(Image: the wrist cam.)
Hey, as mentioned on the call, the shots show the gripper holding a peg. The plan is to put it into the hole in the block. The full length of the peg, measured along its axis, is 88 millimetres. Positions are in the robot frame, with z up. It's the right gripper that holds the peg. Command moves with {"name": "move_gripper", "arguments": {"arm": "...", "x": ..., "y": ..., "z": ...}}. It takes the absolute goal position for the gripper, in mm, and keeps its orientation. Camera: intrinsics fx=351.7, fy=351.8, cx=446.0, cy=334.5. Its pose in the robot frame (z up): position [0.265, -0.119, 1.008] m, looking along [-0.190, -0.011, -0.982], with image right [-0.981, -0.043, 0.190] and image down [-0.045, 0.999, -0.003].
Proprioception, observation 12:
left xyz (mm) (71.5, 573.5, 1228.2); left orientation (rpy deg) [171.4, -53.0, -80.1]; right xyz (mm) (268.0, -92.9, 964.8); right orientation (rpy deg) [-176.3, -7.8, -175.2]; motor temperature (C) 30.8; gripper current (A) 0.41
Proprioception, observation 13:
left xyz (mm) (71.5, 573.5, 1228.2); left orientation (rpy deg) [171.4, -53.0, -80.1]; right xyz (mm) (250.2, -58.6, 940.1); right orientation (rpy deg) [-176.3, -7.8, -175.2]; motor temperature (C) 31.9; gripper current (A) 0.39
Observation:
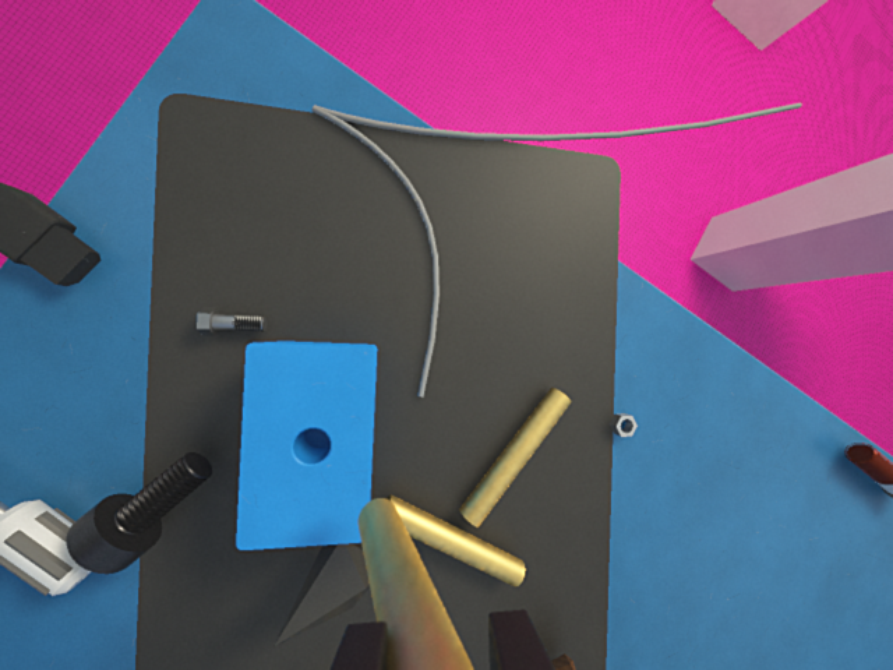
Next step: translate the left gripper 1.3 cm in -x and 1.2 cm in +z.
{"name": "move_gripper", "arguments": {"arm": "left", "x": 58.5, "y": 573.5, "z": 1240.2}}
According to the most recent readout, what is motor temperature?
31.9 C
